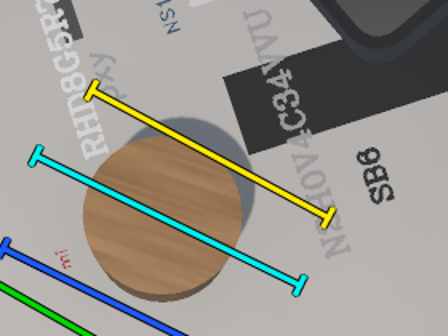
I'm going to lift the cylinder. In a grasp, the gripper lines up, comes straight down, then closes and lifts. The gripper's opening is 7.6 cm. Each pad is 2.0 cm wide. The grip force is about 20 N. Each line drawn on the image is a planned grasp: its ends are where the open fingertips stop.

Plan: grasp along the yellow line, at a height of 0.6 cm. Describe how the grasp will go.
A finger catches its edge, and pushes it aside.
